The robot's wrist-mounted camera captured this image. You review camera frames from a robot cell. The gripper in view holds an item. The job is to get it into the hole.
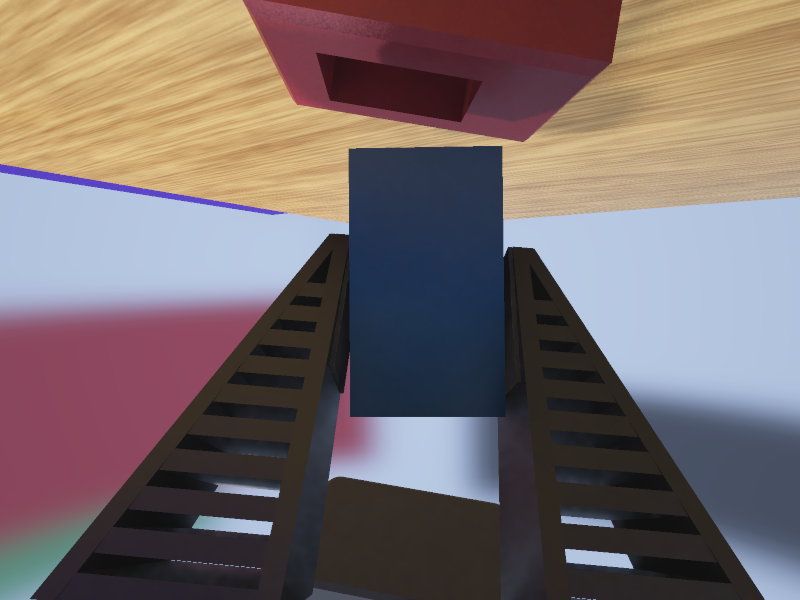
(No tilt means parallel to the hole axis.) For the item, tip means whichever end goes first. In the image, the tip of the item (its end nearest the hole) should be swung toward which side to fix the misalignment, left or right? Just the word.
right

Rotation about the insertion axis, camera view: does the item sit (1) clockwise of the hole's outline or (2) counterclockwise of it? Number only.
2

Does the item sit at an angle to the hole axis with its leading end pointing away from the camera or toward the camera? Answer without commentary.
Away

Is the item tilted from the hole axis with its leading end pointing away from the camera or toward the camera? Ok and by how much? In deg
Away, 4 deg

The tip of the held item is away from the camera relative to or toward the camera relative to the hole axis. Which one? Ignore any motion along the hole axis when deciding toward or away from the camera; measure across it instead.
Away

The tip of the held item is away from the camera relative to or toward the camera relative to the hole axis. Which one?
Away
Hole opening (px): x=397, y=91
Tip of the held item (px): x=423, y=164
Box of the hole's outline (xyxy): [315, 52, 482, 122]
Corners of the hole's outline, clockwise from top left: x=315, y=52, x=482, y=81, x=460, y=122, x=329, y=100
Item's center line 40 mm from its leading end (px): x=425, y=356
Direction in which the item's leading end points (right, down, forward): [-0.01, -1.00, 0.02]
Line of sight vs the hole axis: 67 deg
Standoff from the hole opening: 12 mm
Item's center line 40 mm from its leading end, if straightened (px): x=396, y=352
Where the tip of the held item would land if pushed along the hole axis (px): x=432, y=104
